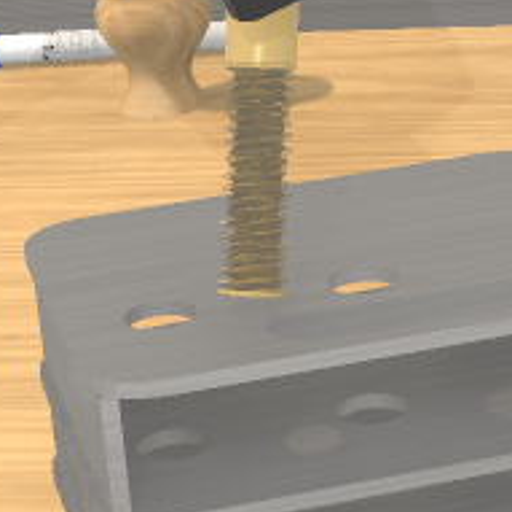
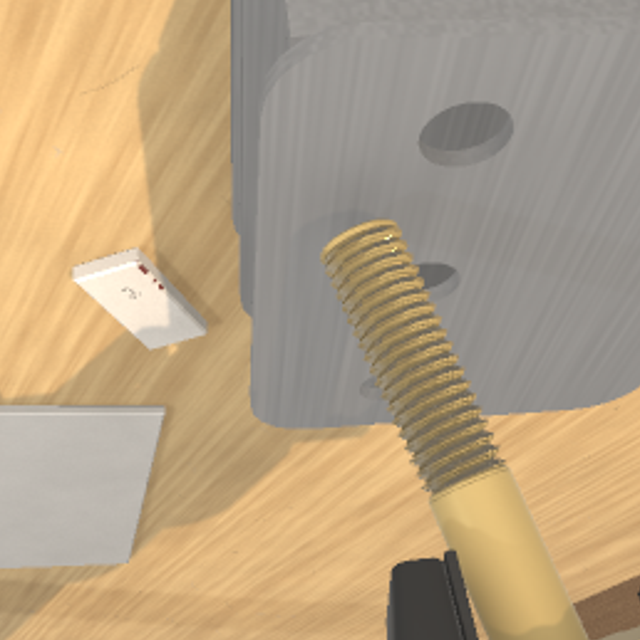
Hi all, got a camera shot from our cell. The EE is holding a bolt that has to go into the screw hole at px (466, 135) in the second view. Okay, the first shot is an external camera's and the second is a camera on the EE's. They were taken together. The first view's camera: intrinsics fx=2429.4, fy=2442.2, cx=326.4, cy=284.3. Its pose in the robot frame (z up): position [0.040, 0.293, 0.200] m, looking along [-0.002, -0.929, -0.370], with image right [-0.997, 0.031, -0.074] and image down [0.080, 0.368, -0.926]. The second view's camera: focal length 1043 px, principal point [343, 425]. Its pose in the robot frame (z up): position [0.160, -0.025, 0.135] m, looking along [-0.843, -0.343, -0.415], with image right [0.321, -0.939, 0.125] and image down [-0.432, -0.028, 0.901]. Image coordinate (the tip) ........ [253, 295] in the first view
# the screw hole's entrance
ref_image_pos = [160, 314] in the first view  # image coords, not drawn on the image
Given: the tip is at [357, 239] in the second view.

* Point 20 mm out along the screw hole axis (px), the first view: [148, 202]
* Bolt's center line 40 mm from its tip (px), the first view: [261, 48]
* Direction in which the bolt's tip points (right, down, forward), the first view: [-0.03, 1.00, 0.04]
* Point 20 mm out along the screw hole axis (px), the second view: [494, 264]
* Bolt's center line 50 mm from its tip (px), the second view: [510, 576]
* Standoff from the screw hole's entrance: 6 mm
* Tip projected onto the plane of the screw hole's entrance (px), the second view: [352, 203]
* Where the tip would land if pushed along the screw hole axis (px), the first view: [256, 330]

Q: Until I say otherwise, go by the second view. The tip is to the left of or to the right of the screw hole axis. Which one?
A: Left

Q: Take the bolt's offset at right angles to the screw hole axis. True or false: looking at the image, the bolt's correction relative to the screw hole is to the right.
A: True

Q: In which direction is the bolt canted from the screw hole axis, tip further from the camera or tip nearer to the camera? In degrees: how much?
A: Nearer, 15.4°

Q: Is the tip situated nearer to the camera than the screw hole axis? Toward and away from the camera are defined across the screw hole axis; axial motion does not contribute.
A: No
